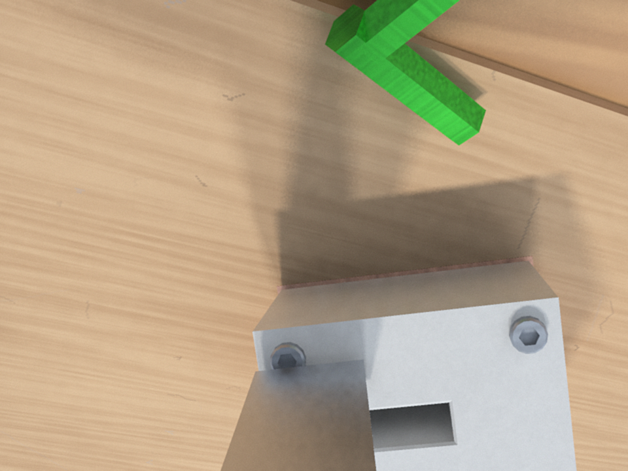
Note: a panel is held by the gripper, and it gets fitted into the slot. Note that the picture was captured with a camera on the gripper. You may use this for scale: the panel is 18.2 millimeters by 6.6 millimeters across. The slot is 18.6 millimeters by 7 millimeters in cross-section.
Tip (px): (311, 384)
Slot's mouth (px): (397, 428)
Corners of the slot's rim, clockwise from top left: (340, 413), (449, 403), (454, 442), (345, 452)
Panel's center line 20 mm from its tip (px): (307, 426)
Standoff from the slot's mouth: 2.6 mm
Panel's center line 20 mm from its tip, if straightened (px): (295, 430)
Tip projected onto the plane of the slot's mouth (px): (313, 378)
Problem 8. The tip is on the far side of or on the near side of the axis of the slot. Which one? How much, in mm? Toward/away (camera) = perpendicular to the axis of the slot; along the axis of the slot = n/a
5.9 mm to the near side
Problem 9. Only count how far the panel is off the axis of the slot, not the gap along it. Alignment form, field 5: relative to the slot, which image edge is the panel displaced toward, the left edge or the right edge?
Left edge
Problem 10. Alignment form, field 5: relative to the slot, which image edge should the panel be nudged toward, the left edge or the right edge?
Right edge
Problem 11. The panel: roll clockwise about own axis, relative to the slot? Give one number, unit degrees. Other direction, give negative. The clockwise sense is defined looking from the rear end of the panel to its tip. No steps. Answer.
+1
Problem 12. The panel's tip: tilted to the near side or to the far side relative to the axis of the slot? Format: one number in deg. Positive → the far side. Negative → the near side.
+3
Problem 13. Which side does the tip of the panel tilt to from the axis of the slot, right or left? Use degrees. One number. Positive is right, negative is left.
-4
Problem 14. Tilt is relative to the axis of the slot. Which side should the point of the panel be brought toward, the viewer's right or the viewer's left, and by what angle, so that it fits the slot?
The viewer's right, 4°
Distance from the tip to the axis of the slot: 16.6 mm
